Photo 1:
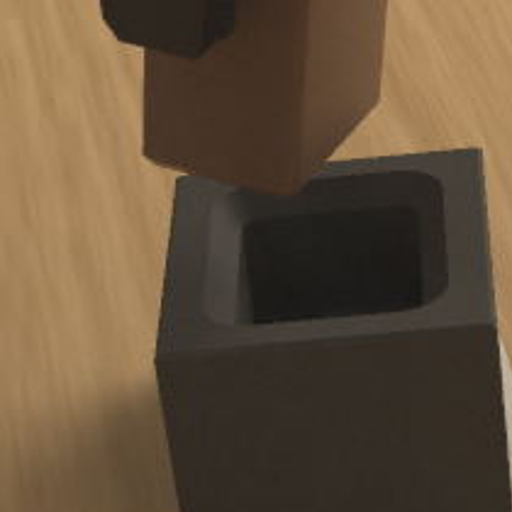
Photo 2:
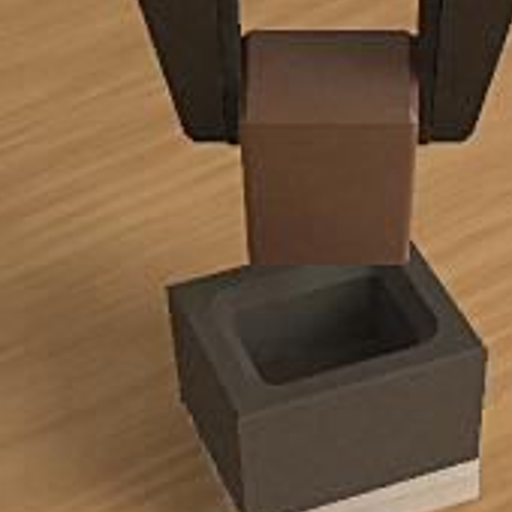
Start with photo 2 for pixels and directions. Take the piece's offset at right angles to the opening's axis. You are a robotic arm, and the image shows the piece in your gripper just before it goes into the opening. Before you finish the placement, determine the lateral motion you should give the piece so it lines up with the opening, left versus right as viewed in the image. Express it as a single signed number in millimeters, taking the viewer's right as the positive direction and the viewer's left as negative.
-0.8 mm

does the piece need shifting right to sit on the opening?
no

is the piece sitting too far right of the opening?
yes

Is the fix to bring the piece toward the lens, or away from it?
Toward the lens, 4.4 mm.

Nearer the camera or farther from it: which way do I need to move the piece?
Nearer the camera.

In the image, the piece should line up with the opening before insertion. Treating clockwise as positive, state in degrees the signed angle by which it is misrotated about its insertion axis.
+22°

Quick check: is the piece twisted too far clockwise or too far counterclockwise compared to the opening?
clockwise

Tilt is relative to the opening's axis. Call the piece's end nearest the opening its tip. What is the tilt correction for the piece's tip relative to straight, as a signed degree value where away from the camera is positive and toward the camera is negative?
-10°

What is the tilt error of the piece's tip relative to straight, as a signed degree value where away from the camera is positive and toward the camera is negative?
+10°

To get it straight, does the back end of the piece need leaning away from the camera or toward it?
Away from the camera
